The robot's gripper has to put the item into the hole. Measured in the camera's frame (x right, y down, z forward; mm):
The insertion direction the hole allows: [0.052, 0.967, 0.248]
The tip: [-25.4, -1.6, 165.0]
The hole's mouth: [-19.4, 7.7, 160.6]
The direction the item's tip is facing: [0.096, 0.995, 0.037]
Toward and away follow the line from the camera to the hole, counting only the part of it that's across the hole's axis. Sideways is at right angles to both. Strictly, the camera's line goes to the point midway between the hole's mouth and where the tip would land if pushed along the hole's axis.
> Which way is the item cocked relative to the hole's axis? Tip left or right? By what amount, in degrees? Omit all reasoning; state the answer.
Right, 1°

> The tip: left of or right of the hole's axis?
Left

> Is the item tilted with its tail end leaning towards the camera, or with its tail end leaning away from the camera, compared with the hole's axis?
Away

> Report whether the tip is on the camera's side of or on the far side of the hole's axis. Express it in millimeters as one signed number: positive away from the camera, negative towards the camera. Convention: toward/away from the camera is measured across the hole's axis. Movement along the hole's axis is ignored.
7
